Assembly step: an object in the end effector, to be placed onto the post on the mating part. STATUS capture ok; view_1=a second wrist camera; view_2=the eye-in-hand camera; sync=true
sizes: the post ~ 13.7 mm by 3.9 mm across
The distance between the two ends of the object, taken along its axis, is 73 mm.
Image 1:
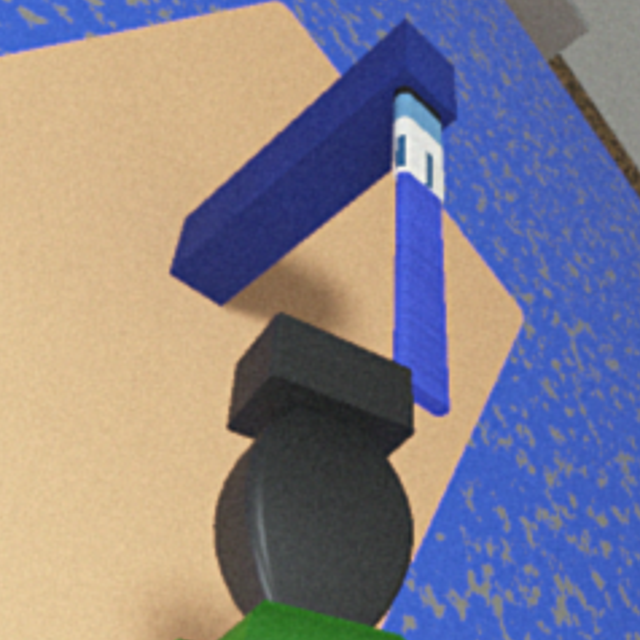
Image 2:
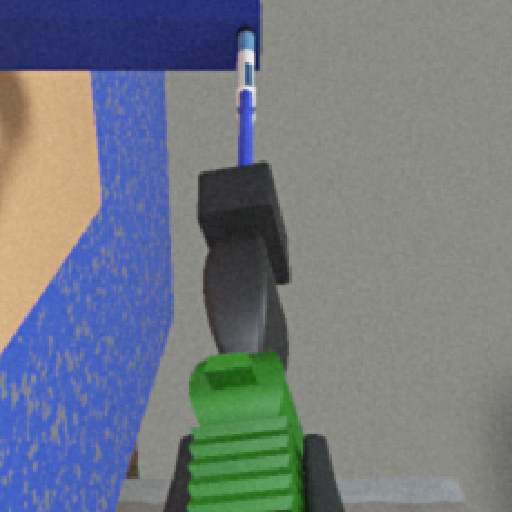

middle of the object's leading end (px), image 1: (325, 366)
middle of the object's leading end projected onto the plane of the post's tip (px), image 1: (328, 334)

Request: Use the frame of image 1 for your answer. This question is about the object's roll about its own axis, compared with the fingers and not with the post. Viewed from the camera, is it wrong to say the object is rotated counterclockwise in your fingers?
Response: No

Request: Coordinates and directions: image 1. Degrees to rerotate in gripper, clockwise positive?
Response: +12°

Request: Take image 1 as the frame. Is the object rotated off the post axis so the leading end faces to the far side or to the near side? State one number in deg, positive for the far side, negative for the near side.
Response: 0
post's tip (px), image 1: (421, 398)
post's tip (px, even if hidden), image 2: (245, 256)
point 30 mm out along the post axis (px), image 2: (244, 354)
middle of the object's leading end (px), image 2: (245, 208)
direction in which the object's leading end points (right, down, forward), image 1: [-0.06, -0.72, 0.69]

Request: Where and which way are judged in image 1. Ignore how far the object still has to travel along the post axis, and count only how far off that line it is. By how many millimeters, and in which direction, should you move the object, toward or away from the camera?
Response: 16.1 mm away from the camera

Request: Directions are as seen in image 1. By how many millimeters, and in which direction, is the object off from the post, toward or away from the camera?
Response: 16.1 mm toward the camera
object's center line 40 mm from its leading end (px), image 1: (312, 598)

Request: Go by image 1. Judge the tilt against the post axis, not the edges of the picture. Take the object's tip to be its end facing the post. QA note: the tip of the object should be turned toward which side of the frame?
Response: Right

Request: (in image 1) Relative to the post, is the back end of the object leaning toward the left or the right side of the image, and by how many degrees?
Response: Toward the right side, 2 degrees

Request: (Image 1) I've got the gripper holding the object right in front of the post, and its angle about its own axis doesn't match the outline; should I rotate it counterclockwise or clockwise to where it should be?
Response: Rotate it 12° clockwise.

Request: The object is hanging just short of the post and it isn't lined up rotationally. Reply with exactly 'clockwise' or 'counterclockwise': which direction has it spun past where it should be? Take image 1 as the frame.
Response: counterclockwise
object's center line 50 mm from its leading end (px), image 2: (250, 408)
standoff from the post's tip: 7.2 mm
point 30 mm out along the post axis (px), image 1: (423, 545)
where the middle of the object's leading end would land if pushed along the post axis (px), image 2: (245, 186)

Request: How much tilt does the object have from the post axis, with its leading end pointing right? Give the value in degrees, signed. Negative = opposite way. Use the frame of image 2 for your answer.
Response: -1
